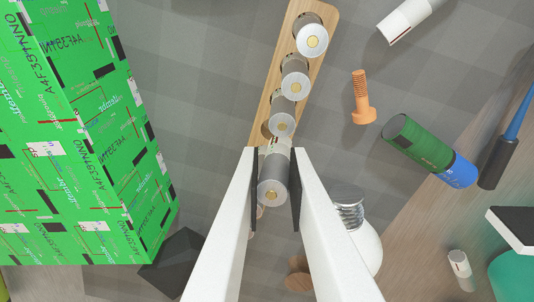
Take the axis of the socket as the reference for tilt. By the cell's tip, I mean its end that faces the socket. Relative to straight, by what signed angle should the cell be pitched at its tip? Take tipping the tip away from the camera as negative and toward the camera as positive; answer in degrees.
+5°

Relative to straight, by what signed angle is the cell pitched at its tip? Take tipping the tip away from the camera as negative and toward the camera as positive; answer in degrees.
-5°

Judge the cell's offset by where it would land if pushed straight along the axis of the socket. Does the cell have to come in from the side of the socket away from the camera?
No

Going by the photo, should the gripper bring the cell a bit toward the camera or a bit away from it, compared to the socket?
A bit away from the camera, 1.9 mm.

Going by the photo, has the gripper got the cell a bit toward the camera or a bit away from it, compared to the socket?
A bit toward the camera, 1.9 mm.

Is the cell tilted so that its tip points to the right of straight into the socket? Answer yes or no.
yes

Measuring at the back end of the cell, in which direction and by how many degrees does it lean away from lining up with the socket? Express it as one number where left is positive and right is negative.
+3°

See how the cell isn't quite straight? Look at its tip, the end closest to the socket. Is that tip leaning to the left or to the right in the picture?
Right

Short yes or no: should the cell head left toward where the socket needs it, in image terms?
Yes

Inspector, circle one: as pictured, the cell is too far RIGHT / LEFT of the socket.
Right

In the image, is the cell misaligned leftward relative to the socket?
No
